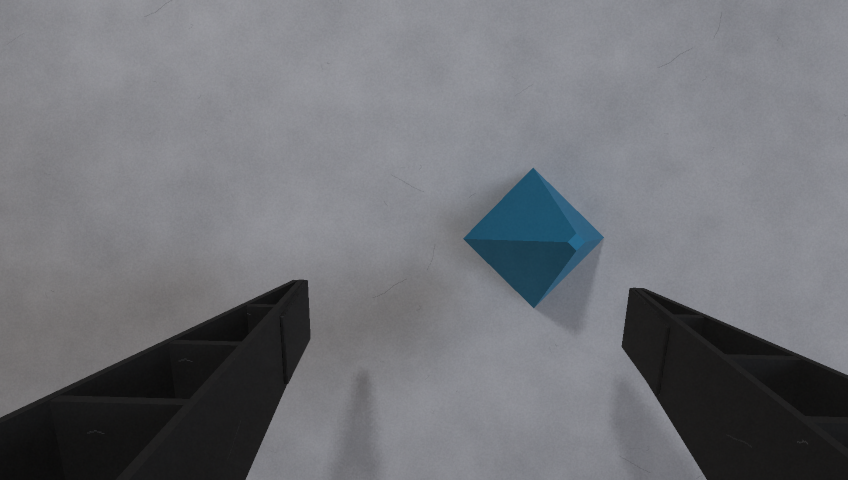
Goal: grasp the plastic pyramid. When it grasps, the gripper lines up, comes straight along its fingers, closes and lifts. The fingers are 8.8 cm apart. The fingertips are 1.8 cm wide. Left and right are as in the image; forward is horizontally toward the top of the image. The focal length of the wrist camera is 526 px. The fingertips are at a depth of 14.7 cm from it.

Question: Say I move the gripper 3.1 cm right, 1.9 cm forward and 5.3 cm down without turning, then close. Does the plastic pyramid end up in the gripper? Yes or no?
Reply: Yes

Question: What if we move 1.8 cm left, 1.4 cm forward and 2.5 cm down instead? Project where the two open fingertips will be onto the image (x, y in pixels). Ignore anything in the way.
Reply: [272, 255] and [541, 261]
